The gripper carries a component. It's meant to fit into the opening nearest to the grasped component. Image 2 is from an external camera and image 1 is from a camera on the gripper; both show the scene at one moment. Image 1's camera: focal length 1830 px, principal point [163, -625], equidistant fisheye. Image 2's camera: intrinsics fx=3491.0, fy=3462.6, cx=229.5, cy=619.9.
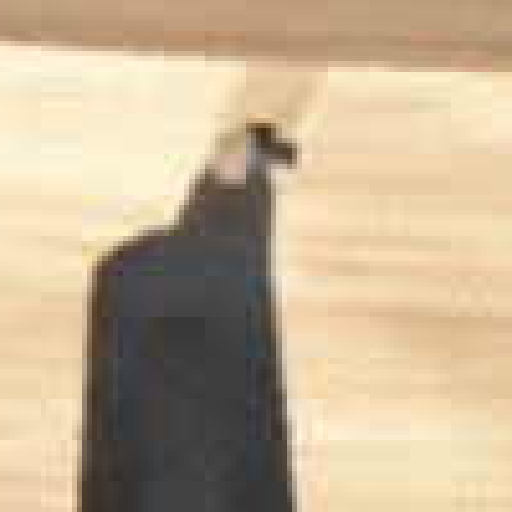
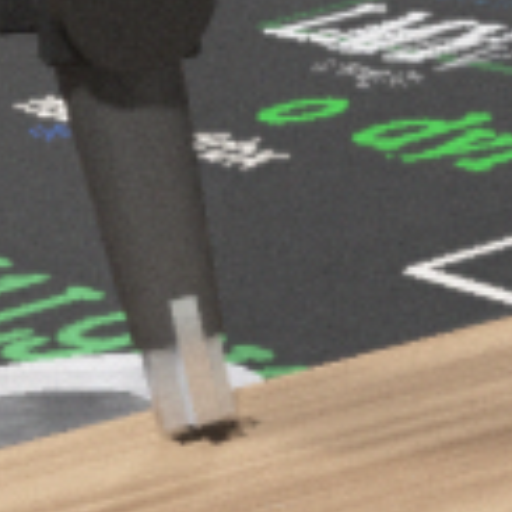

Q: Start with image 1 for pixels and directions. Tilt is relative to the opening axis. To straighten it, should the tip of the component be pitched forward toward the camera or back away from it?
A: The tip should be pitched forward toward the camera.

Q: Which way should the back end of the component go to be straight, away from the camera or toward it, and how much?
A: Away from the camera, 9.3 degrees.

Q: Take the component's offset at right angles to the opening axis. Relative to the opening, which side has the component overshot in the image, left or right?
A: Left

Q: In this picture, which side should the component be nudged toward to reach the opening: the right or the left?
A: It should be nudged toward the right.
